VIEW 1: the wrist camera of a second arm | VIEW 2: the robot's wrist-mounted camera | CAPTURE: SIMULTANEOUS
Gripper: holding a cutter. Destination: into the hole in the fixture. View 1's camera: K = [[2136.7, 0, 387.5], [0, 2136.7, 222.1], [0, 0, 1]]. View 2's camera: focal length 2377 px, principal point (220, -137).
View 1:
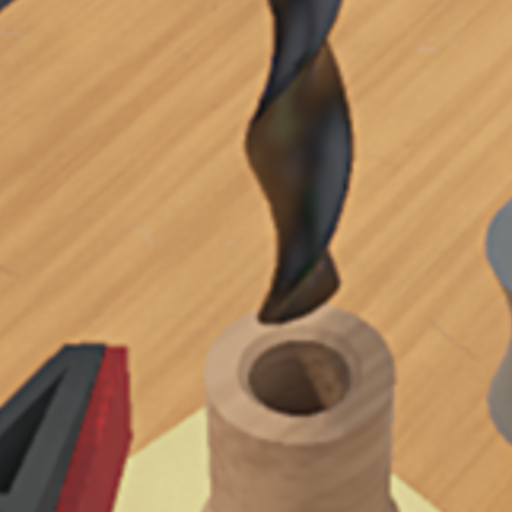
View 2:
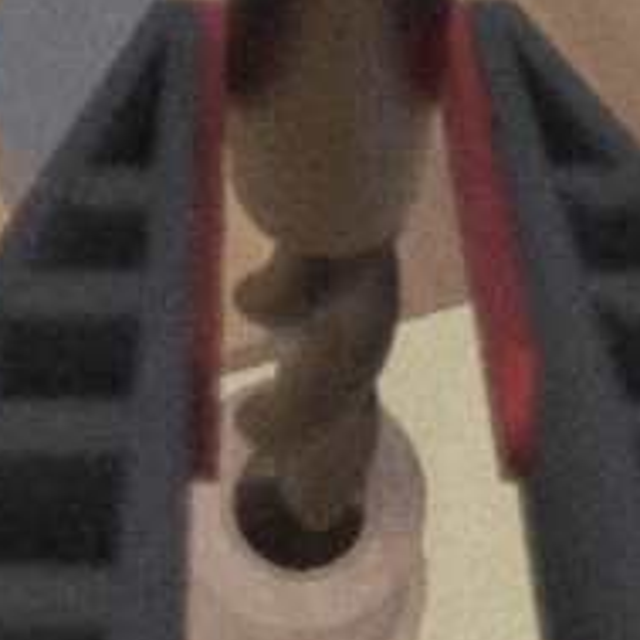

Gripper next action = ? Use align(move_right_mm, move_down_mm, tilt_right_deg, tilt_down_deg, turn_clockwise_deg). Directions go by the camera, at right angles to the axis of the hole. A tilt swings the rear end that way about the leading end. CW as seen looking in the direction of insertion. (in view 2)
align(0.0, 0.0, 0, 0, 0)
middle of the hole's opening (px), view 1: (299, 370)
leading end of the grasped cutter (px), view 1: (299, 299)
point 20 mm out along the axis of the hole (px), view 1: (299, 243)
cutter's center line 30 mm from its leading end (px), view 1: (298, 88)
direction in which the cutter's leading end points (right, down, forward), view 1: [-0.03, 0.72, 0.69]
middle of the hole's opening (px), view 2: (300, 497)
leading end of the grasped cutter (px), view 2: (303, 462)
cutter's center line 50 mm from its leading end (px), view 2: (319, 246)
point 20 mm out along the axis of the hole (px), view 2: (306, 432)
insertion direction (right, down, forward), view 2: [0.01, 0.49, 0.87]
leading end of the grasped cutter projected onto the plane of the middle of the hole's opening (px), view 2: (300, 498)
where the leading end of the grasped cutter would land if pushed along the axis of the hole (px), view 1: (299, 370)
